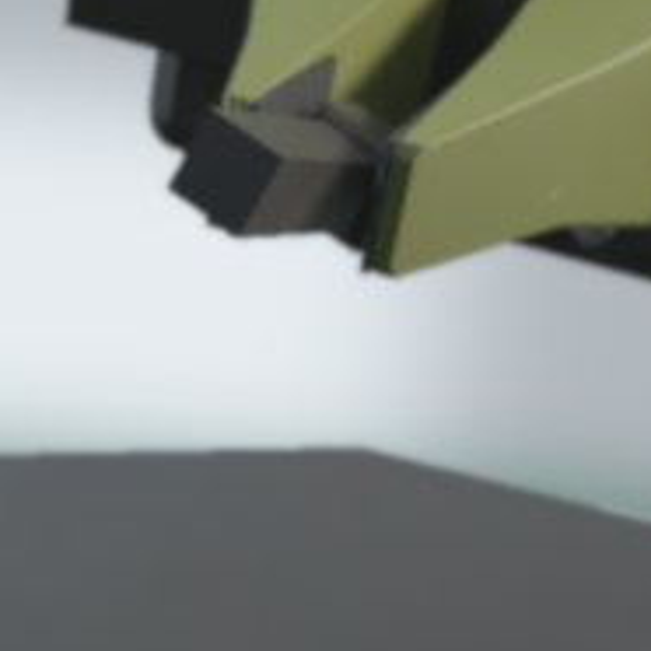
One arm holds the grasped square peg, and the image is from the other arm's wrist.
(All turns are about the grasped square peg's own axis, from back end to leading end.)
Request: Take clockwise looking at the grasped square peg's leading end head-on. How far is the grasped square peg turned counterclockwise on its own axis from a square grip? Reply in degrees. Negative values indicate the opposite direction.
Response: -18
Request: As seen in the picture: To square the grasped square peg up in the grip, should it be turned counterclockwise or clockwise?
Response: counterclockwise
